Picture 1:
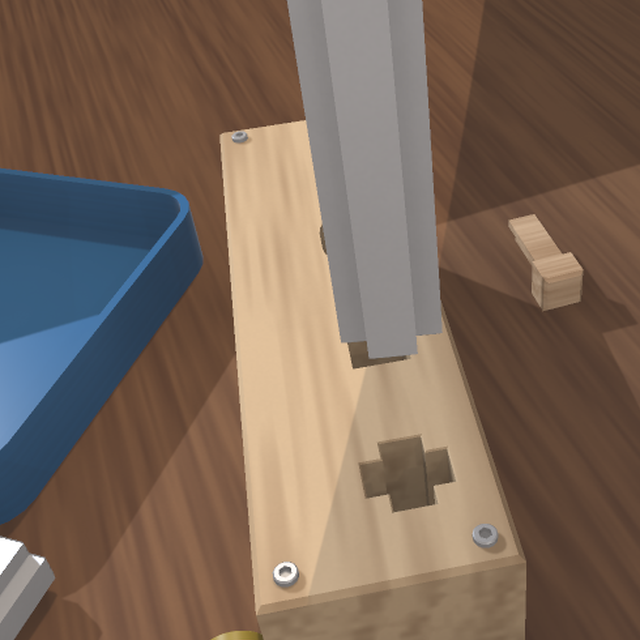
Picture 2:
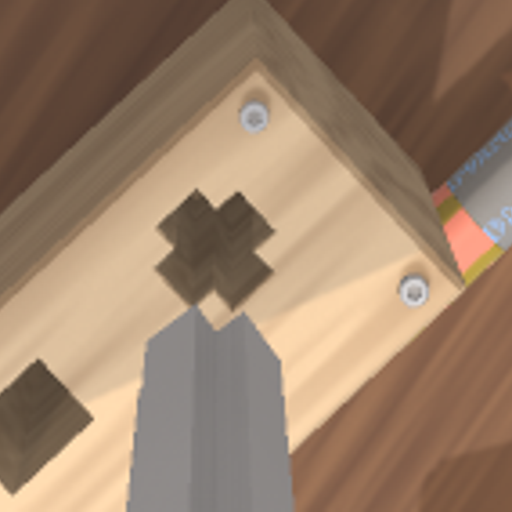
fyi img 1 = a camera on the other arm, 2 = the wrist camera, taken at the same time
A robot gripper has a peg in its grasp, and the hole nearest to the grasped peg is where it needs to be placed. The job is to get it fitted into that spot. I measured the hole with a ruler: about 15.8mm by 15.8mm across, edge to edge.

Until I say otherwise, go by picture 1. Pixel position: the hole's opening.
(407, 471)
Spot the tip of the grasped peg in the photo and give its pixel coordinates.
(390, 326)
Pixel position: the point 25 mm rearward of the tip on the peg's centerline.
(376, 190)
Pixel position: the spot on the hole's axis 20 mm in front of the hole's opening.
(399, 392)
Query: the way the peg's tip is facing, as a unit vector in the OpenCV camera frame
[0.07, 0.73, 0.67]
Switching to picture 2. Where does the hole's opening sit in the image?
(214, 249)
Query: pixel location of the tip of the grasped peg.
(209, 371)
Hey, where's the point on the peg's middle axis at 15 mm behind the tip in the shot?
(209, 440)
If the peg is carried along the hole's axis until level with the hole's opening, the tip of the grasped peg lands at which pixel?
(211, 254)
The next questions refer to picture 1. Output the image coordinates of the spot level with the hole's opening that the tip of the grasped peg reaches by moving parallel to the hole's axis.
(406, 468)
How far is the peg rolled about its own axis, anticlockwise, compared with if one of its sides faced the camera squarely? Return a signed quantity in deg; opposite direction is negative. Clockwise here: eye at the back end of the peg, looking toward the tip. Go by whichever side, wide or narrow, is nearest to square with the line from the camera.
-1
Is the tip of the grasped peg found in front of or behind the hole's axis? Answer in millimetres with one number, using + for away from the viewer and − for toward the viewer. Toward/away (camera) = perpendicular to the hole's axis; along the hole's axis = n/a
0.8
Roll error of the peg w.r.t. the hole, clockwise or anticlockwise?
clockwise
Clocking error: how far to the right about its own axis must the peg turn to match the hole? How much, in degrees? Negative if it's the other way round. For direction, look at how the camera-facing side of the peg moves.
6
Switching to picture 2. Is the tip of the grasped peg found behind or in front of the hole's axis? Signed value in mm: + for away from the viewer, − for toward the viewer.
0.6
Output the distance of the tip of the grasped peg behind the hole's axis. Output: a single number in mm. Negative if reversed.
0.6
